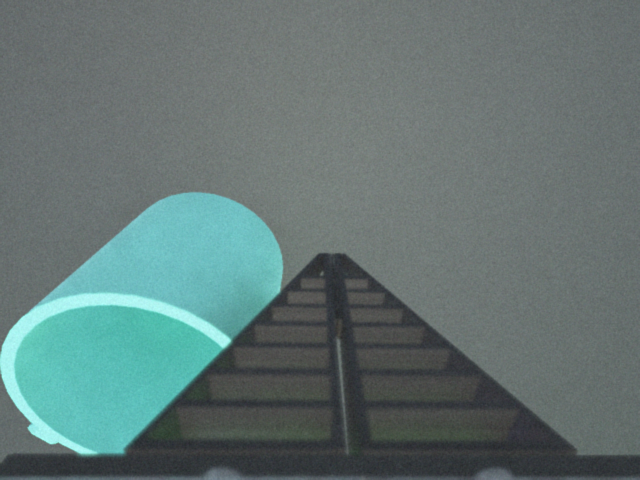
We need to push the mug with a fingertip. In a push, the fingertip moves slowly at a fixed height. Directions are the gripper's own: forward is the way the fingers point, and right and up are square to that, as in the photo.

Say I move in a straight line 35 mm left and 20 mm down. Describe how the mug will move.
It slides along with almost no turn.
